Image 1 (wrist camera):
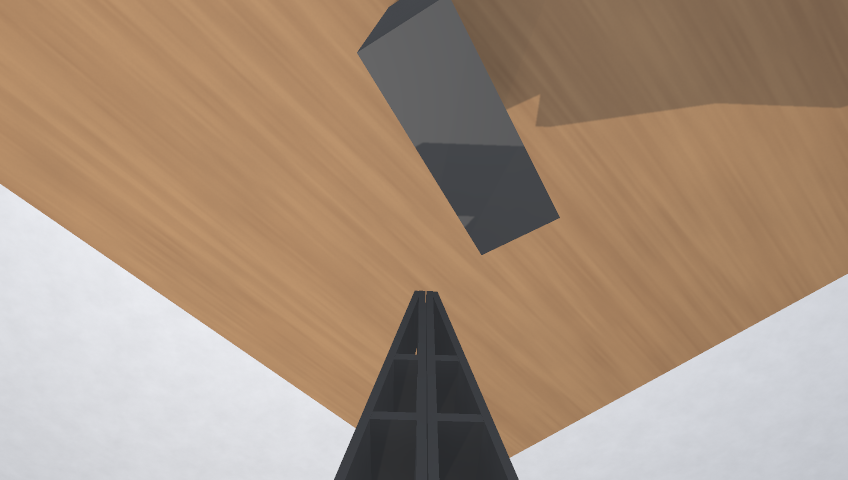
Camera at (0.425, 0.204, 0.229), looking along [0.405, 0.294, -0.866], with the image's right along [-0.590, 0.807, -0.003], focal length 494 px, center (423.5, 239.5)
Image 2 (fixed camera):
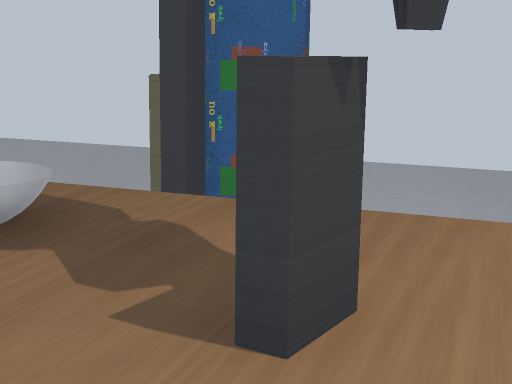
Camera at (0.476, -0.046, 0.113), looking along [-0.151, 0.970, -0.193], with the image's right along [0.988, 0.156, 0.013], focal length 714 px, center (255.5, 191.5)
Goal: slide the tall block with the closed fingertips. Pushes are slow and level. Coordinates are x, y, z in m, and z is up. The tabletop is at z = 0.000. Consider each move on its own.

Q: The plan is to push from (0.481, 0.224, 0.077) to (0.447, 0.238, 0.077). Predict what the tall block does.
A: It starts to tip over.

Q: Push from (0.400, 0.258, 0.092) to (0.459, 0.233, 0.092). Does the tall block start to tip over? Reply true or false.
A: true
